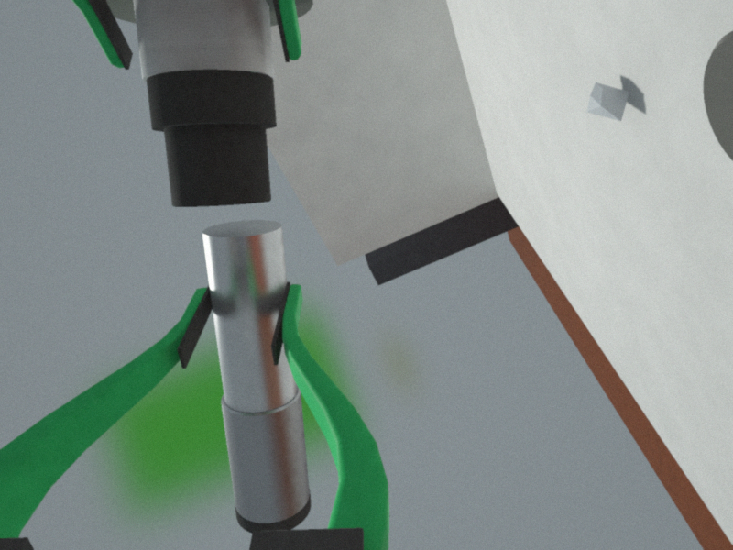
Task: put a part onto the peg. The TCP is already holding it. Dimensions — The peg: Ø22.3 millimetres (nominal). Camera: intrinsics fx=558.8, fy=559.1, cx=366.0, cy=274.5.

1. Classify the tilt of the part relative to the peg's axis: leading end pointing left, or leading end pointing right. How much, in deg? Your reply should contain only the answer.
left, 2°
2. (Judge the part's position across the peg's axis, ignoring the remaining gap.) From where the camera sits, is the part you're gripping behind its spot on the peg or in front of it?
Behind
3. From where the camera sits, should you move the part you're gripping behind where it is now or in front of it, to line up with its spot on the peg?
In front
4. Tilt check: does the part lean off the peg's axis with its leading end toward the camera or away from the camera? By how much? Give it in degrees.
toward, 7°
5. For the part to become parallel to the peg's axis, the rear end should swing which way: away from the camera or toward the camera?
toward
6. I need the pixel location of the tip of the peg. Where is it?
(242, 228)
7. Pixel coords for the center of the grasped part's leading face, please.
(222, 203)
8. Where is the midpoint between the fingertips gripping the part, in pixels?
(208, 58)
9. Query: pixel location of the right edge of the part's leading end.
(271, 200)
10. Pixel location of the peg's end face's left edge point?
(202, 232)
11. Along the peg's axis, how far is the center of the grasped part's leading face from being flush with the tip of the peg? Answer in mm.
7.1 mm
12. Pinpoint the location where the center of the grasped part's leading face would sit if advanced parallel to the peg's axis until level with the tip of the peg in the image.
(225, 228)
